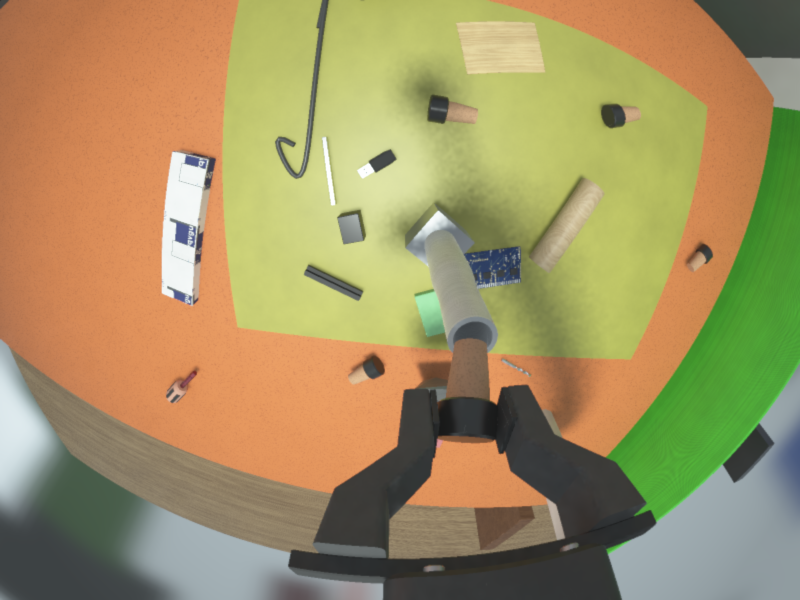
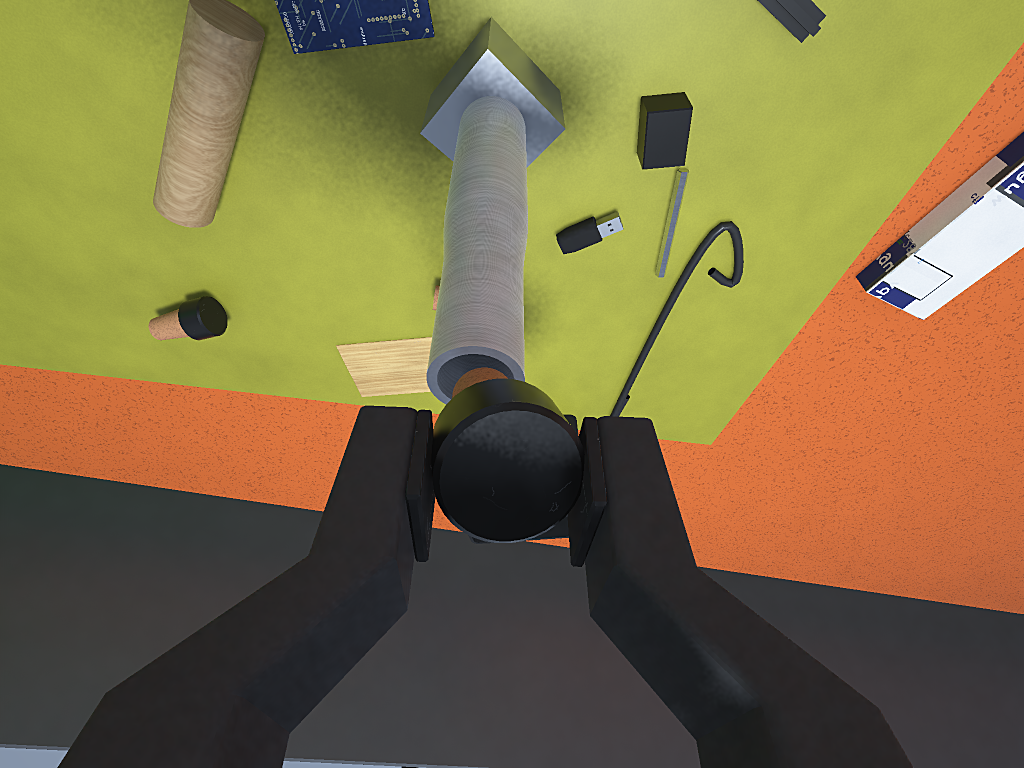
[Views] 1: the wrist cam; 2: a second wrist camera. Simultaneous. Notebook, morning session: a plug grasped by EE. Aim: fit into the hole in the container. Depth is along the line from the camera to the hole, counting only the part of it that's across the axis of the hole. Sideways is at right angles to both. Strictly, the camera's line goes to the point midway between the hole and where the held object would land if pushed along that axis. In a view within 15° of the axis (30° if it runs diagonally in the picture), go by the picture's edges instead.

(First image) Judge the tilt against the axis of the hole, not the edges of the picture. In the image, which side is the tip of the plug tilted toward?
Right

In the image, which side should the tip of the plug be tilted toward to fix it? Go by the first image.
Left

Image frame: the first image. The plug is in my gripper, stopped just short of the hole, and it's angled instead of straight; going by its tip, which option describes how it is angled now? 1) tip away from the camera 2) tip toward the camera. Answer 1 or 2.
2

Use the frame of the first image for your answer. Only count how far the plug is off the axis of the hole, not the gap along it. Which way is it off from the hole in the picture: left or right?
Left

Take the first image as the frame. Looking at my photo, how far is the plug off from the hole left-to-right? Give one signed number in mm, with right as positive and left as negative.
-2 mm
